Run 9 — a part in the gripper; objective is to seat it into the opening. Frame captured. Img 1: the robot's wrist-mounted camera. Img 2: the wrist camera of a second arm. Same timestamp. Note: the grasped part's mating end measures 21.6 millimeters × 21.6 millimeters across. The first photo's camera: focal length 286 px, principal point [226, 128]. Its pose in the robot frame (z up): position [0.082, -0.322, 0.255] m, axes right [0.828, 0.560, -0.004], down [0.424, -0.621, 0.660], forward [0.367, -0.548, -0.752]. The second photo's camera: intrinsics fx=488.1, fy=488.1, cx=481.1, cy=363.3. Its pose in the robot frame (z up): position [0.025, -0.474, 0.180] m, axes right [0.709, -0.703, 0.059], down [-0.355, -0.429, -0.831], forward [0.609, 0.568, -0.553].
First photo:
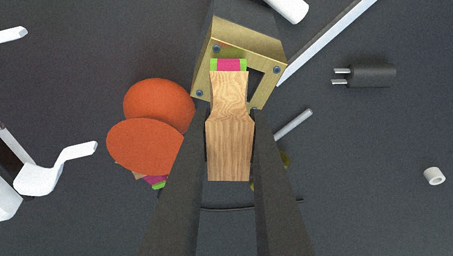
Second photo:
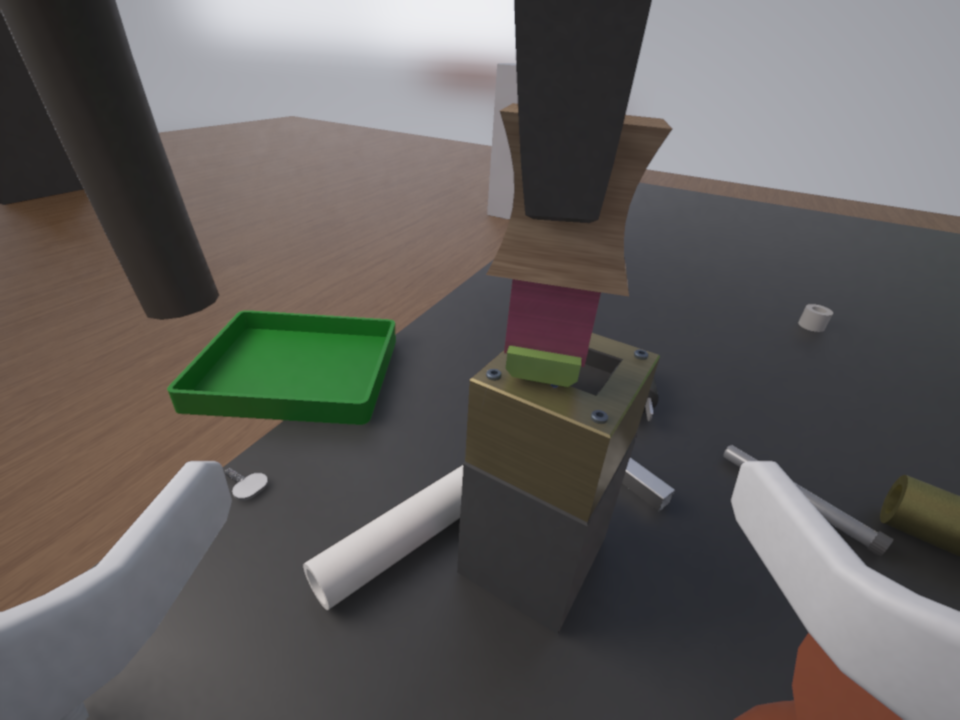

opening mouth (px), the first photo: [239, 82]
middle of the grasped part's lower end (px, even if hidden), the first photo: [228, 70]
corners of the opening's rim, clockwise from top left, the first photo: [228, 61], [264, 73], [249, 102], [216, 91]
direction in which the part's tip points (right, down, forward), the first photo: [0.00, -0.67, 0.74]
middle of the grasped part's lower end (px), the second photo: [542, 367]
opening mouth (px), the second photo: [573, 363]
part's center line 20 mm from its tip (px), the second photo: [552, 311]
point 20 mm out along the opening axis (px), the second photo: [584, 309]
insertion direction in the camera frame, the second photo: [-0.06, 0.83, 0.55]
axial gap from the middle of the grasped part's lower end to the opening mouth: 1.7 mm
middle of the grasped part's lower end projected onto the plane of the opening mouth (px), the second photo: [542, 371]
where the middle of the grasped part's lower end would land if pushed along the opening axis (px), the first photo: [228, 69]
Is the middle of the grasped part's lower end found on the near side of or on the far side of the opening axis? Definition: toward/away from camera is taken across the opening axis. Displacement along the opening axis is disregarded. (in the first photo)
near side
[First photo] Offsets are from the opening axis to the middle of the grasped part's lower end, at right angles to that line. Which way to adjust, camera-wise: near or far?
Far.
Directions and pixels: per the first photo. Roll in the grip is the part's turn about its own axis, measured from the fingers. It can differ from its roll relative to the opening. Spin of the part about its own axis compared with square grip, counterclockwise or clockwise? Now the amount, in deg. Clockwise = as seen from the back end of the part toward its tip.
0°
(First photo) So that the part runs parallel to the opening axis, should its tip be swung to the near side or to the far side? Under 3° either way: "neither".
neither
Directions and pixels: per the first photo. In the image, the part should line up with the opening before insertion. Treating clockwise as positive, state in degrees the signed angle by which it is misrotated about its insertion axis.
-20°
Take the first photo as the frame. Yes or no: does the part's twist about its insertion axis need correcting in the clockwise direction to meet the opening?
Yes
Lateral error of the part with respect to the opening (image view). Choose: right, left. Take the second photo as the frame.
Left
